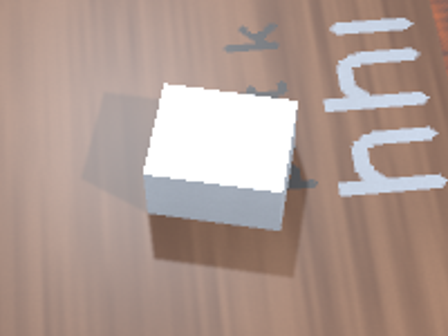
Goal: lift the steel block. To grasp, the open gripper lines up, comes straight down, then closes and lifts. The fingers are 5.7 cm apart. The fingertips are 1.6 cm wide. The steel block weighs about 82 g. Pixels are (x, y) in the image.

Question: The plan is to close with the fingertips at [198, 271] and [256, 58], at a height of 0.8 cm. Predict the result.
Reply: It's held firmly, and lifts cleanly.
